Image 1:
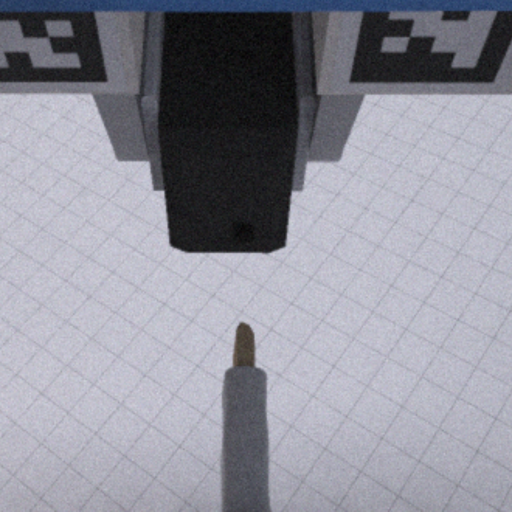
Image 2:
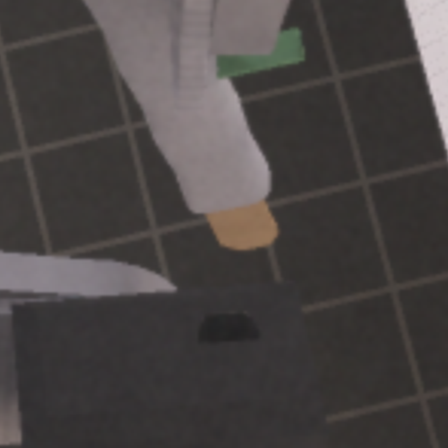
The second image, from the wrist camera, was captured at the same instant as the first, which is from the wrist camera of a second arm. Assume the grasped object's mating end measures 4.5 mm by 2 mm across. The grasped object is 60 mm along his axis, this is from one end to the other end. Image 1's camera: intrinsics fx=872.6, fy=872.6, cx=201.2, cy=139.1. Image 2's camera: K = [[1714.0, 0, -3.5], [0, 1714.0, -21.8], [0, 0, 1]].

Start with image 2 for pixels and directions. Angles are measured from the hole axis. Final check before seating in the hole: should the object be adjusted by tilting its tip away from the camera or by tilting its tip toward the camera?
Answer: It should be adjusted by tilting its tip 5° toward the camera.
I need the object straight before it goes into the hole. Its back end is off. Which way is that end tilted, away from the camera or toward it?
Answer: Toward the camera.
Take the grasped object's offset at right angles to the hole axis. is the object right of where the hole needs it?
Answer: yes
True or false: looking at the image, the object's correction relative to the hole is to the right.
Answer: False
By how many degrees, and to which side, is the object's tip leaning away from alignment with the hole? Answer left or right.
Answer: 17 degrees, right
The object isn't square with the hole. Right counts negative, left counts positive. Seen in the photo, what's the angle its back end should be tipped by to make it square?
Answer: -17°
